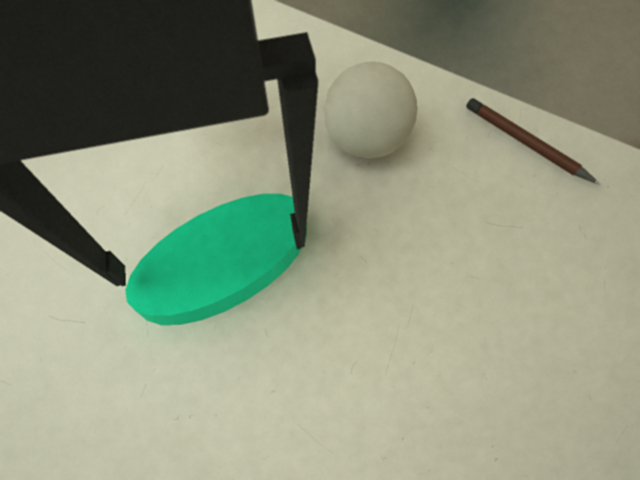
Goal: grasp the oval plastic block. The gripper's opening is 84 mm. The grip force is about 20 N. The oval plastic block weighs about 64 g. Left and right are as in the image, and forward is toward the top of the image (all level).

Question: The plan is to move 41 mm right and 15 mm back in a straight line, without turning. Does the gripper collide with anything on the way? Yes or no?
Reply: No
